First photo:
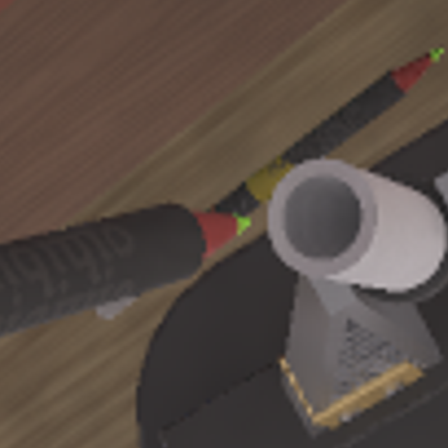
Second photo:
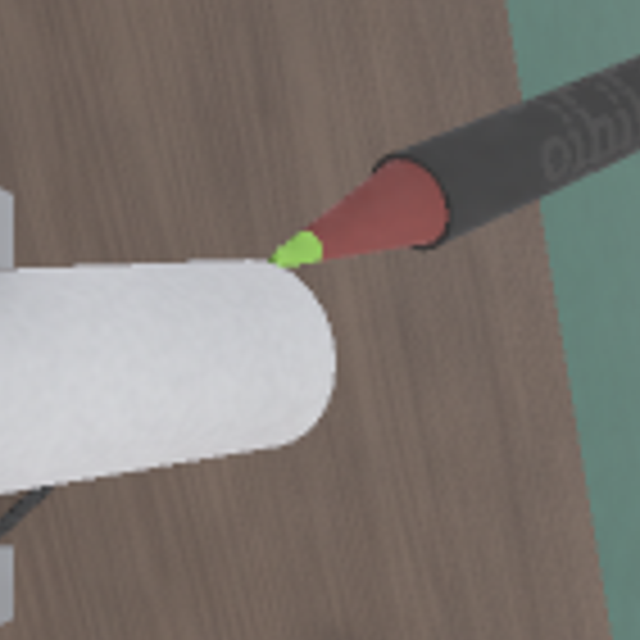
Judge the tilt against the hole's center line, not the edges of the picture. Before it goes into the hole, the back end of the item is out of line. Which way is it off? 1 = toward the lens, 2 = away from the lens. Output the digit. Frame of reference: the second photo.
1

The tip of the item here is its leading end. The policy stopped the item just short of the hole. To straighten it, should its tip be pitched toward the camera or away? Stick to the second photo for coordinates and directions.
Its tip should be pitched toward the camera.

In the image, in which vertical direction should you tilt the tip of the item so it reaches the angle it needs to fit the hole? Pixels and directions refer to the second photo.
Up

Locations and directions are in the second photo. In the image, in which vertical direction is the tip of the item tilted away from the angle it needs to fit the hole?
Down

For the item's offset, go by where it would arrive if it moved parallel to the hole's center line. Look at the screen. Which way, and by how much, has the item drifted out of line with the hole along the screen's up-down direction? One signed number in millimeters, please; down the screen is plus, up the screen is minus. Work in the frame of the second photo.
-6.1 mm

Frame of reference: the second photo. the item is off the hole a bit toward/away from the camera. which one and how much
away, 2.6 mm

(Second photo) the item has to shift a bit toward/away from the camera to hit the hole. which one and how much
toward, 2.6 mm

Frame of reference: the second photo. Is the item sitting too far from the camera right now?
Yes
